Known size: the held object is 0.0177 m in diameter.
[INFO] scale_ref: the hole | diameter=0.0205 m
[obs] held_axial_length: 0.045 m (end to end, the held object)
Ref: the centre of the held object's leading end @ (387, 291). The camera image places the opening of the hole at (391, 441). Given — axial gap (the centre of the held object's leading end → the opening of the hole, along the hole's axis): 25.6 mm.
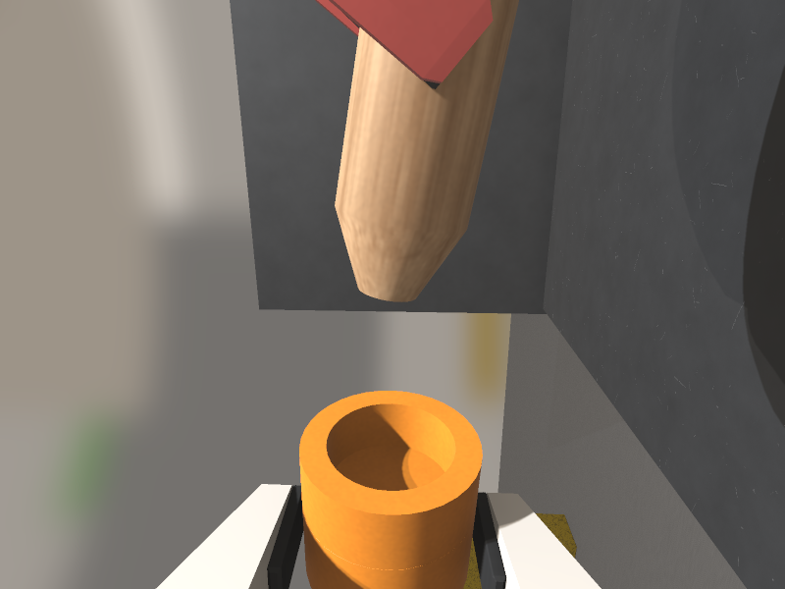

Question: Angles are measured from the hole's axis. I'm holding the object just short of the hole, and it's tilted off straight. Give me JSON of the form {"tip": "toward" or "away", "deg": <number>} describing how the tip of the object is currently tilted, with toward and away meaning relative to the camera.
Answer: {"tip": "toward", "deg": 4.7}
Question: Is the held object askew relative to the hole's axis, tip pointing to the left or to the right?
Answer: left
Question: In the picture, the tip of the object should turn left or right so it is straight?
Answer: right
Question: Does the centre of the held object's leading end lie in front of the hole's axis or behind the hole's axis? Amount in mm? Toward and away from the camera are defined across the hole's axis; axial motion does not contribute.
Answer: behind, 0.2 mm
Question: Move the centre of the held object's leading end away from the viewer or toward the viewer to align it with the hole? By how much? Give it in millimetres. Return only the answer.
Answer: toward, 0.2 mm
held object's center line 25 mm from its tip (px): (422, 100)
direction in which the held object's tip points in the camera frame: [-0.18, 0.94, 0.30]
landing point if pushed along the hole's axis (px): (383, 440)
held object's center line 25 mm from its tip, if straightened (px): (392, 96)
